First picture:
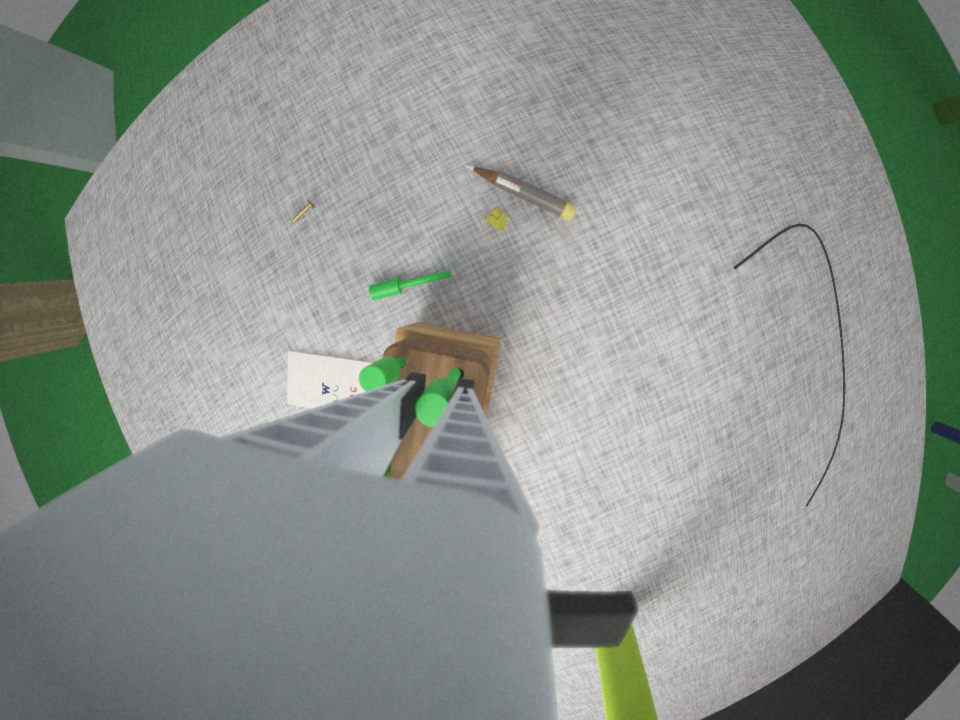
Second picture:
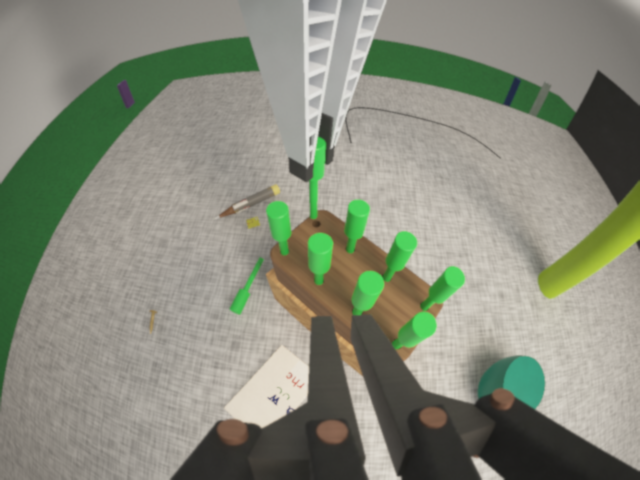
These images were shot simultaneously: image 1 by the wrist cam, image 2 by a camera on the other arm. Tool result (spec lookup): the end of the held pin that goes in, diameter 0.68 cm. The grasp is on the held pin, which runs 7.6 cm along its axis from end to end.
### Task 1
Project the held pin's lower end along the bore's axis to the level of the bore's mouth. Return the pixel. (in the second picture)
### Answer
(313, 222)

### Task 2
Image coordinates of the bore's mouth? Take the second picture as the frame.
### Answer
(316, 223)

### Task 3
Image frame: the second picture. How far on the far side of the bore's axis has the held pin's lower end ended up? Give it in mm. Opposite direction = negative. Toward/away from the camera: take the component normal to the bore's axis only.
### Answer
0.9

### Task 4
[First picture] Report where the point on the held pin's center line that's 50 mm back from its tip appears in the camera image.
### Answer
(442, 393)

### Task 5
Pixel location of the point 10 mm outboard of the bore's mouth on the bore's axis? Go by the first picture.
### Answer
(455, 377)

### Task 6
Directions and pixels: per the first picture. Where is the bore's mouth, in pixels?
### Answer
(457, 373)

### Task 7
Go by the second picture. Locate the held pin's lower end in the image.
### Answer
(313, 215)

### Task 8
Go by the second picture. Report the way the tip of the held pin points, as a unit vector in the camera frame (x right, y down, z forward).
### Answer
[-0.02, 0.55, 0.84]

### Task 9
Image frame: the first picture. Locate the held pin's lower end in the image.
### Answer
(455, 373)

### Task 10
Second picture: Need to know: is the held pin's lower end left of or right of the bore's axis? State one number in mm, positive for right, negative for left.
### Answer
-2.4

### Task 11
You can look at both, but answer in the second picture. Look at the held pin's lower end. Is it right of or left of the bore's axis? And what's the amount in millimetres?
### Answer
left, 2.4 mm

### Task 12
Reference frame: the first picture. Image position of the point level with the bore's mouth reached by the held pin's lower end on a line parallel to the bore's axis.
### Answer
(457, 369)

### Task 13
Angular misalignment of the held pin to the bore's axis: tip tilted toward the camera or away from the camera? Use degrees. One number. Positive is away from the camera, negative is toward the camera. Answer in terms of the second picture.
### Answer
0

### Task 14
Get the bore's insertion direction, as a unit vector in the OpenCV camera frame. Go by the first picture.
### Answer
[0.06, -0.17, 0.98]

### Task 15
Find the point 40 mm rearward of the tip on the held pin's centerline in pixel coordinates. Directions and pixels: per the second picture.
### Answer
(313, 182)
